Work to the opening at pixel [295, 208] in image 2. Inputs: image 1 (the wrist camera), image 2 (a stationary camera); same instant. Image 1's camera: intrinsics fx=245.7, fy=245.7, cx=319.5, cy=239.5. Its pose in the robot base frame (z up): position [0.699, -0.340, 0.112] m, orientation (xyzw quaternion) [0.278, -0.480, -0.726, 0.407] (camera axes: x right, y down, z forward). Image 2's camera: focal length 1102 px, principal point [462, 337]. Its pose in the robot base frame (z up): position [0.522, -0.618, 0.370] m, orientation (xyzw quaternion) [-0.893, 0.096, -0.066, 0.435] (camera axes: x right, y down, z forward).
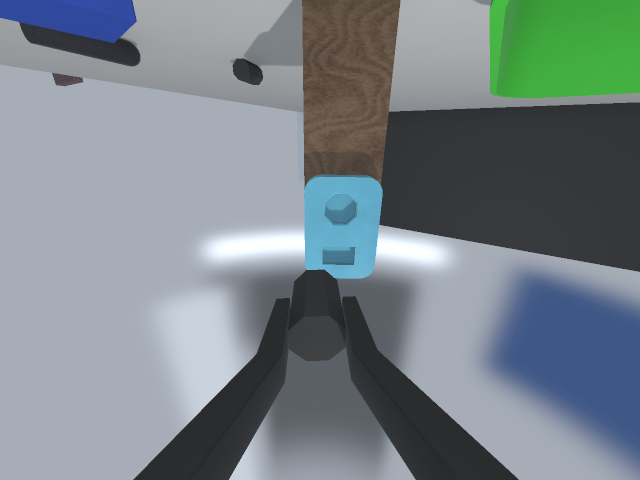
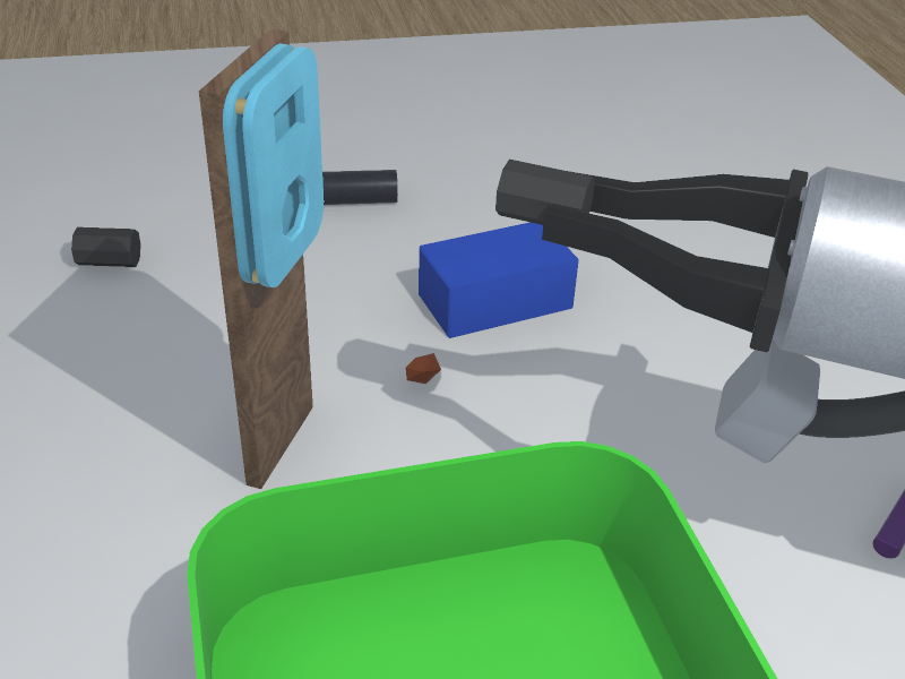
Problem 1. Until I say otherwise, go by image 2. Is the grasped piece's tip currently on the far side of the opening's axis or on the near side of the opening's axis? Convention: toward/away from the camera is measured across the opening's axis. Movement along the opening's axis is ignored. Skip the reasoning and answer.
far side
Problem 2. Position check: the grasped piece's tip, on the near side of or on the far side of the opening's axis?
far side
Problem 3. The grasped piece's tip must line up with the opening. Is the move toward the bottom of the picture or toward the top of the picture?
down
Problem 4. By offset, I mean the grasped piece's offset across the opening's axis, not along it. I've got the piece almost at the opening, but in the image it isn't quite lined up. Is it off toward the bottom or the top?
top
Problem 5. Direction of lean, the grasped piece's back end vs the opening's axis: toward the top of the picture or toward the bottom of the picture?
down
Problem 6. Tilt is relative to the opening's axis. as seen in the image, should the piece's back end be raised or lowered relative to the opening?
it should be raised.
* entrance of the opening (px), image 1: [340, 209]
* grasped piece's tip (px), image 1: [315, 288]
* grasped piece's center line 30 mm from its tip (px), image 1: [317, 339]
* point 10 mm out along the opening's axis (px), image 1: [341, 213]
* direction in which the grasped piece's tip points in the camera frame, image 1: [-0.03, -0.37, 0.93]
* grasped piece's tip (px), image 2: [504, 187]
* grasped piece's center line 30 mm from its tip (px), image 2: [586, 205]
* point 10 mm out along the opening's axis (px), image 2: [321, 213]
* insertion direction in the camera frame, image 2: [-0.96, -0.21, 0.21]
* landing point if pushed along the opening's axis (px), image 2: [310, 151]
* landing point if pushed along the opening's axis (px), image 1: [318, 230]
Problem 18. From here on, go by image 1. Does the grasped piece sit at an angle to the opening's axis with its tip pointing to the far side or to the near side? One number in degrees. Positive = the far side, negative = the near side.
0
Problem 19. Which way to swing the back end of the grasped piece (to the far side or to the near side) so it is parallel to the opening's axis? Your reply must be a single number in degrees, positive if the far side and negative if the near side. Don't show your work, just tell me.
0
